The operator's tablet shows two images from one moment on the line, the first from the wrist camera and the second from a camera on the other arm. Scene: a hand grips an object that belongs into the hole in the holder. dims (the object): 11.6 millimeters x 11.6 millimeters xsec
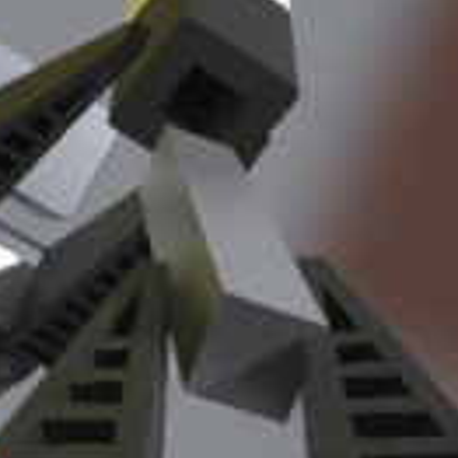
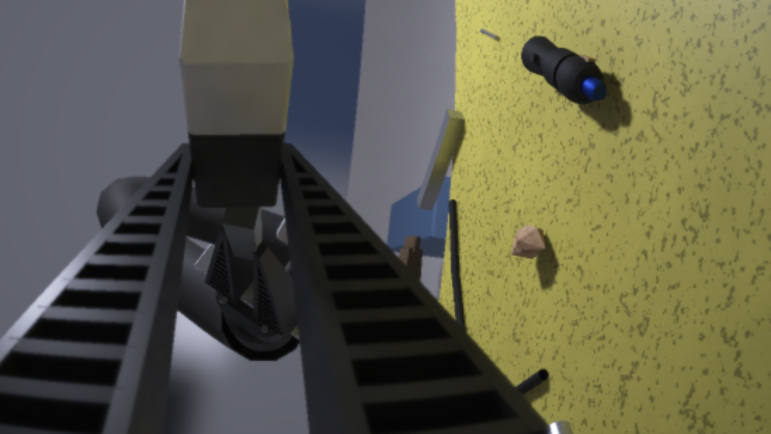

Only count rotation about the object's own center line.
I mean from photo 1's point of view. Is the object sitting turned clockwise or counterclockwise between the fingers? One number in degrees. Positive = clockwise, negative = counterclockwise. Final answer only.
23

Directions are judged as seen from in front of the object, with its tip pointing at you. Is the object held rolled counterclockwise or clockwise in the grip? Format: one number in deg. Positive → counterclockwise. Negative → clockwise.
23

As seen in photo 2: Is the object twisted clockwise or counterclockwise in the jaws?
counterclockwise

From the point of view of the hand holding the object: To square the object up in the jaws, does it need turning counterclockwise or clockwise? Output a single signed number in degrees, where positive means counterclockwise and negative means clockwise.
23
